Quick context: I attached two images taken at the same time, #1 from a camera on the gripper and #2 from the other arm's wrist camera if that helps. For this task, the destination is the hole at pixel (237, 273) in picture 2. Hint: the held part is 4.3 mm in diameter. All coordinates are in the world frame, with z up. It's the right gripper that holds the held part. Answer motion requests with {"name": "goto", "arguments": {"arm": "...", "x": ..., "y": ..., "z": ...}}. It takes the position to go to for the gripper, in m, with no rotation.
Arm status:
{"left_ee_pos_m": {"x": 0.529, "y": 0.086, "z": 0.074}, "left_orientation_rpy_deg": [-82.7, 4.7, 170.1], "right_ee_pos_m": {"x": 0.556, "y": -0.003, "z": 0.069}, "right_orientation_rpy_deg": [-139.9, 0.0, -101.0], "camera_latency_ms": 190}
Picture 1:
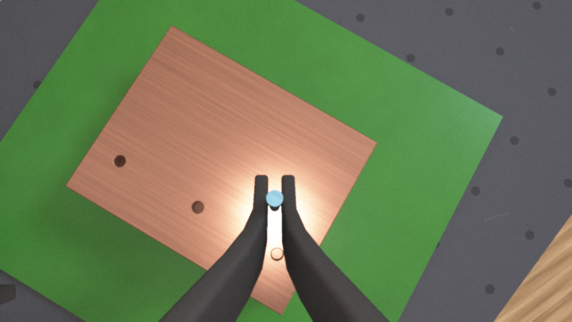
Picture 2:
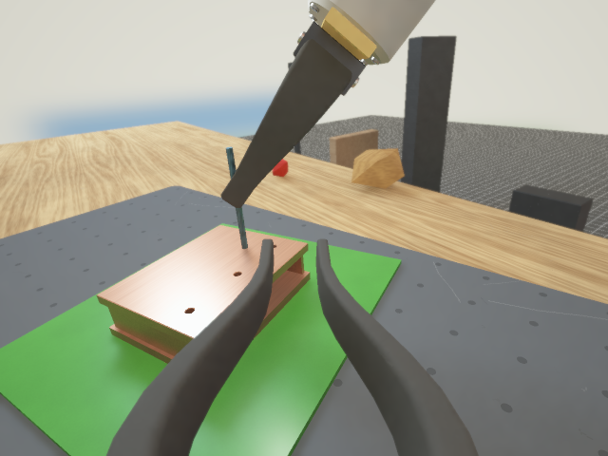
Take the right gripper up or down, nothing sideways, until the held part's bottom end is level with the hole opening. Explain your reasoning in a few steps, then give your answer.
Now at {"x": 0.556, "y": -0.003, "z": 0.069}
Move by {"x": 0.000, "y": 0.000, "z": -0.001}
x: 0.556 + 0.000 = 0.556
y: -0.003 + 0.000 = -0.003
z: 0.069 - 0.001 = 0.068
Final answer: {"name": "goto", "arguments": {"arm": "right", "x": 0.556, "y": -0.003, "z": 0.068}}
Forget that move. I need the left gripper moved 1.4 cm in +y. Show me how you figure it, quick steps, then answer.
Now at {"x": 0.529, "y": 0.086, "z": 0.074}
Move by {"x": 0.000, "y": 0.014, "z": 0.000}
x: 0.529 + 0.000 = 0.529
y: 0.086 + 0.014 = 0.100
z: 0.074 + 0.000 = 0.074
Final answer: {"name": "goto", "arguments": {"arm": "left", "x": 0.529, "y": 0.100, "z": 0.074}}
